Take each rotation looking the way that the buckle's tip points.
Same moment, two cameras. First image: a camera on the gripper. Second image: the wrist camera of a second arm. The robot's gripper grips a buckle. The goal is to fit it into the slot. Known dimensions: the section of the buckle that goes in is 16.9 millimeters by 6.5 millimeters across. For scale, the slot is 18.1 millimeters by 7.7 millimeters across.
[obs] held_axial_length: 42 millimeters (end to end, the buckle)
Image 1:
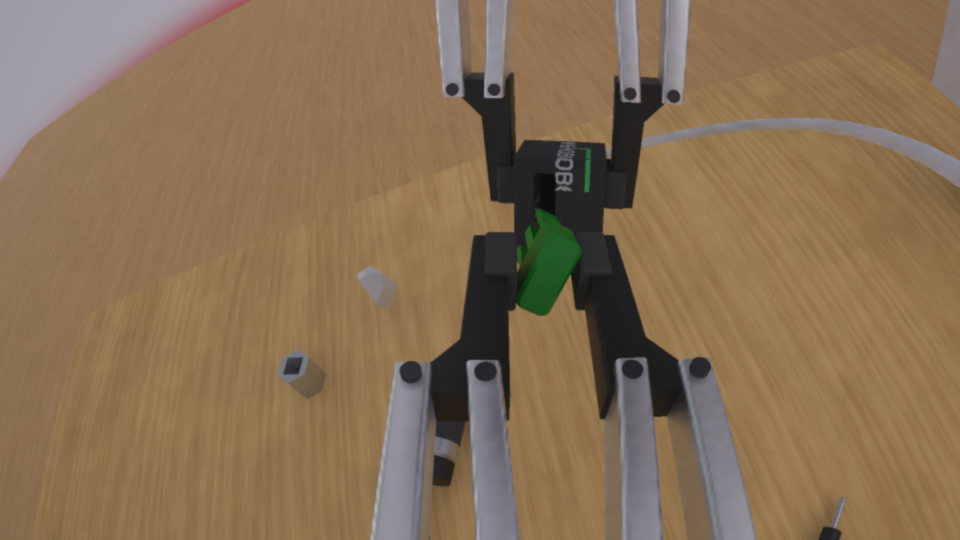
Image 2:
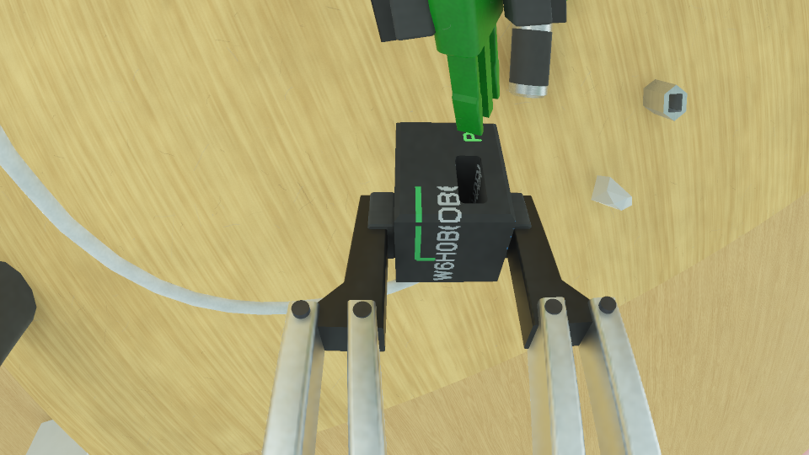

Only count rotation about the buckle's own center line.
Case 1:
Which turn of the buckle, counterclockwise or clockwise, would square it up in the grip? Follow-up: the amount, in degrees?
Counterclockwise, 26°
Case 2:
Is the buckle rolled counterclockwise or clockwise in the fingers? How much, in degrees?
Clockwise, 26°
